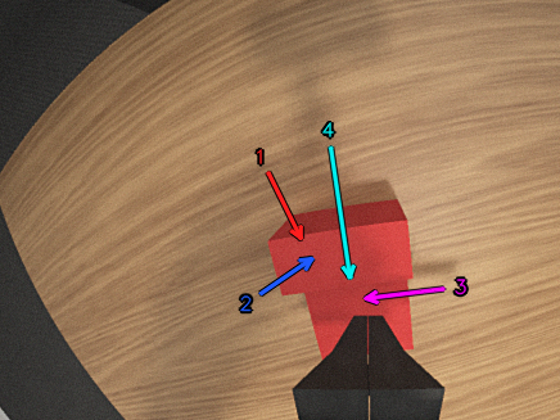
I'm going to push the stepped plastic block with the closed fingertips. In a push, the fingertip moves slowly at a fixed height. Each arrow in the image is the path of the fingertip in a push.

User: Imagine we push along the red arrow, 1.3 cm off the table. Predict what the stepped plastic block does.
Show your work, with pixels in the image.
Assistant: The push goes from (268, 173) to (300, 238).
In the image, it goes mostly down.
The center of mass is at (350, 268).
The push's line passes left of the center of mass.
Pushing down, left of the center of mass, turns it counterclockwise.
Answer: It slides, and turns counterclockwise by about 10° (seen from above).
